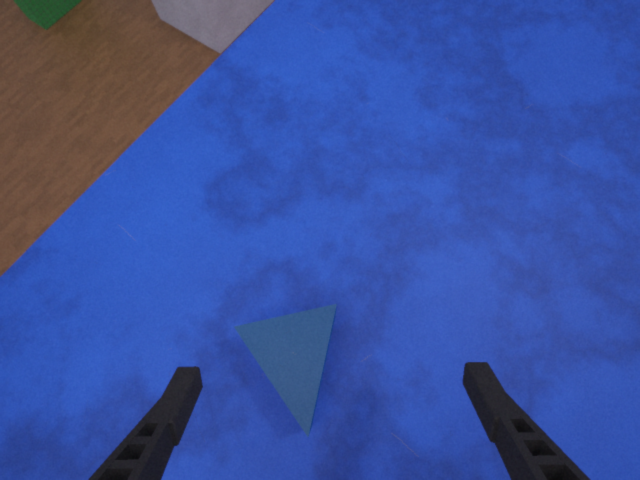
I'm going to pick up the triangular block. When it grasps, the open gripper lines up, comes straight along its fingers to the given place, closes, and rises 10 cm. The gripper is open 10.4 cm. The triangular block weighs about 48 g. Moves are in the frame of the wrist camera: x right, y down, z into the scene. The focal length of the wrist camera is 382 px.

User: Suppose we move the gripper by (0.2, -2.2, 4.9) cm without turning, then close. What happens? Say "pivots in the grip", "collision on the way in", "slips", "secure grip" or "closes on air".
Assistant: slips

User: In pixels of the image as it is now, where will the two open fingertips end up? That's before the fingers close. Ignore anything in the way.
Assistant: (233, 301) and (430, 298)

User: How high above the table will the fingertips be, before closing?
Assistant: 3.1 cm

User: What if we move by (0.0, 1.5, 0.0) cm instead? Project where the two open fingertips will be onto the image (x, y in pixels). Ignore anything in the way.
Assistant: (201, 413) and (462, 409)

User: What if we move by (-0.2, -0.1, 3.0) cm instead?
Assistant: (217, 351) and (434, 348)

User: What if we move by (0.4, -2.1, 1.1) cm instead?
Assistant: (219, 319) and (463, 314)

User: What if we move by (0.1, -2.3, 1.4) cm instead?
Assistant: (213, 313) and (452, 308)
